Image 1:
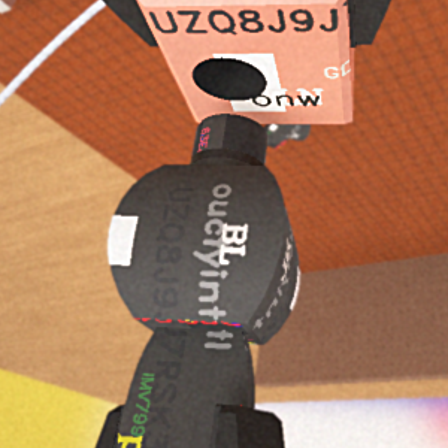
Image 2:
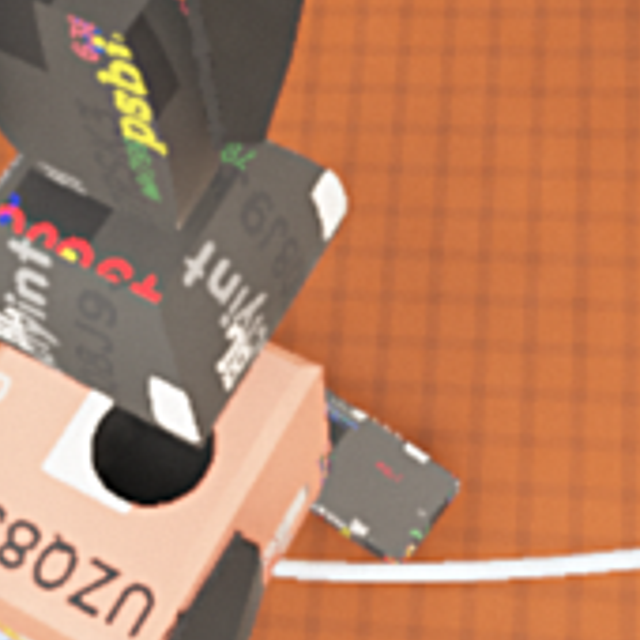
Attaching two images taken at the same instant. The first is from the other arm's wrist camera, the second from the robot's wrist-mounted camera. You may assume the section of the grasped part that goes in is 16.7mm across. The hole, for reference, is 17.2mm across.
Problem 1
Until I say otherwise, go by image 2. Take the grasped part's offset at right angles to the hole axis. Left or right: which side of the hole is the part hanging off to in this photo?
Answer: right
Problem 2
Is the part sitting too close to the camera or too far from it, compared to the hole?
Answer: Too far
